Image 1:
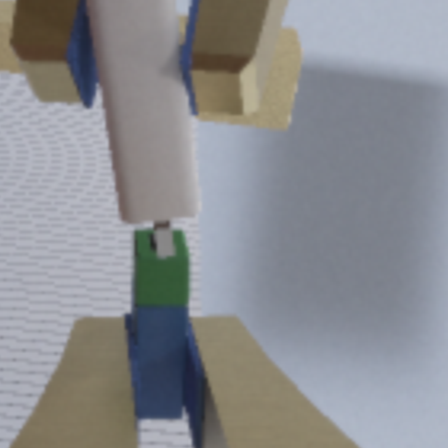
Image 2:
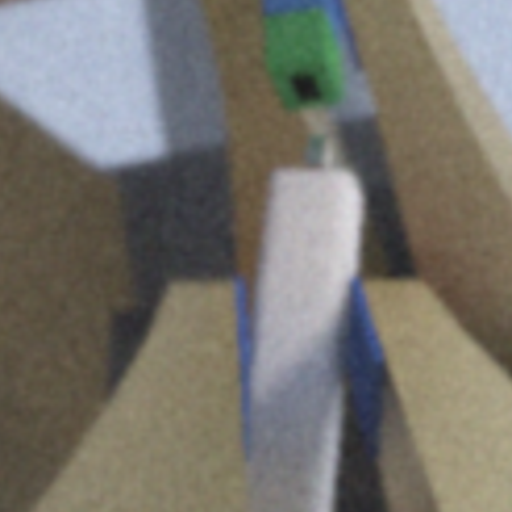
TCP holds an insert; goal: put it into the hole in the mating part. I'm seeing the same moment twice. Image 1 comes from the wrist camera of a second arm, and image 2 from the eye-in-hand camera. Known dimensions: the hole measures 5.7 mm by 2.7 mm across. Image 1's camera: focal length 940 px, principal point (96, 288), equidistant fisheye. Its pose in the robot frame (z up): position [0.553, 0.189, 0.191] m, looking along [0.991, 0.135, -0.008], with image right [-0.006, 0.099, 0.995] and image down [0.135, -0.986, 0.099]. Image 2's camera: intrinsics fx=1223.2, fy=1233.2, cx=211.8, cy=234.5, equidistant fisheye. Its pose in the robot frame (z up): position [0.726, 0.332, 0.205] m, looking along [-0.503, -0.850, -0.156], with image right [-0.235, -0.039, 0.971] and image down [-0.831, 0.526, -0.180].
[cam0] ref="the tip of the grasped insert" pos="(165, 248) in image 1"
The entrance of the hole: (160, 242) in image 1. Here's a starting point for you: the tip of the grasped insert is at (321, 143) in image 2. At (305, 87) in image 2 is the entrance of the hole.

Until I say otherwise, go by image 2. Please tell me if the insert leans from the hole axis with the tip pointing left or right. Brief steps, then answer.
Tip at (321, 143)
30 mm back along its center line: (292, 404)
If it were straight, that would be at (333, 404)
The difference has a component of 40.9 px left
At about 9.69 px/mm, that's 40.9 / 9.69 = 4.2 mm
Its back end leans asin(4.2 / 30) = 8° that way, so its tip points right
=> Right
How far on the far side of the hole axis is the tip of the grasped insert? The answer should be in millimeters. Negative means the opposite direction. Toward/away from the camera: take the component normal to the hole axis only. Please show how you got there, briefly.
Image 2: tip at (321, 143), hole at (305, 87)
Image 1: tip at (165, 248), hole at (160, 242)
Let g be the gap along the axis, d the offset away from image 2's camera, and s the offset to the right in image 2
s ≈ 1.4 mm
In image 2 it looks 6.3 mm out along the axis: 0.86 g + 0.51 d = 6.3
In image 1 it looks -0.7 mm out along the axis: 0.92 g - 0.39 d - 0.04 s = -0.7
Solving: g = 2.6 mm, d = 7.9 mm
=> 7.9
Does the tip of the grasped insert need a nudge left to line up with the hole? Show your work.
Tip at (321, 143), hole at (305, 87)
Gap along the axis ≈ 2.7 mm
Pushed straight in, it lands at (319, 123)
Its miss has a component of 12.3 px right
Scale that way ≈ 9.04 px/mm
Offset = 12.3 / 9.04 = 1.4 mm
=> Yes
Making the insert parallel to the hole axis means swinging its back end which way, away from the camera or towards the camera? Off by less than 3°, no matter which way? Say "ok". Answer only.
ok
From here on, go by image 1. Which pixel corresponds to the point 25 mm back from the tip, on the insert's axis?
(137, 41)
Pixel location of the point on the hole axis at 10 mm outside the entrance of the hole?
(162, 167)
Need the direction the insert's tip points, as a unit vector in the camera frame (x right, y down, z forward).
[0.15, 0.89, 0.43]
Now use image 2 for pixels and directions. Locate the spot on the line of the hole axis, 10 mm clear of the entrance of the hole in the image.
(309, 171)
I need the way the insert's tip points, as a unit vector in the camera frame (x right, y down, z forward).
[0.13, -0.92, 0.37]
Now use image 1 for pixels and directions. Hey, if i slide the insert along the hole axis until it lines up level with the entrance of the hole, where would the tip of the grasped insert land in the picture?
(165, 268)
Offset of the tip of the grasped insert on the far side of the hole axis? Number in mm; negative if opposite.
-8.0
